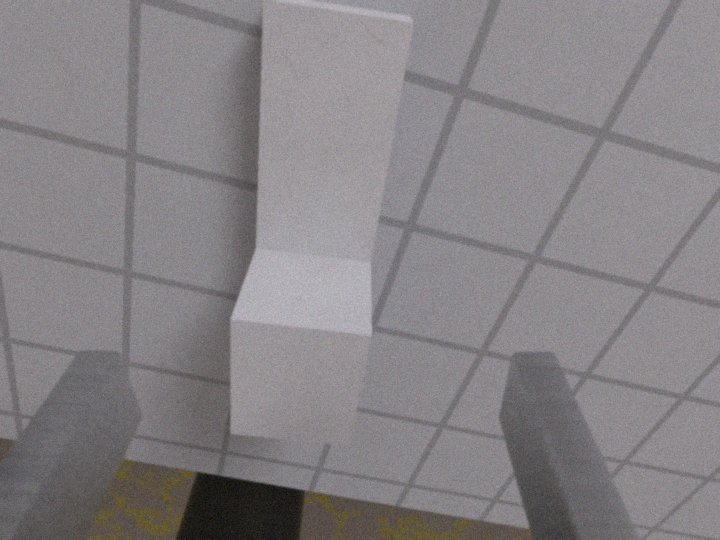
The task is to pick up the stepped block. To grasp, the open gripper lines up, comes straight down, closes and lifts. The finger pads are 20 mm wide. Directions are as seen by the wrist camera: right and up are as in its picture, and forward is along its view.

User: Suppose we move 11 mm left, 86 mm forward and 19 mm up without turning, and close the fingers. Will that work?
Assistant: Yes.

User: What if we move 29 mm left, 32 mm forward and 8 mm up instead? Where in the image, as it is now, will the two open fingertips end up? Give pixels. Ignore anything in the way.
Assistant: (79, 326) and (361, 327)

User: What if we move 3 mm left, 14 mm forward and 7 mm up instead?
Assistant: (149, 340) and (475, 340)
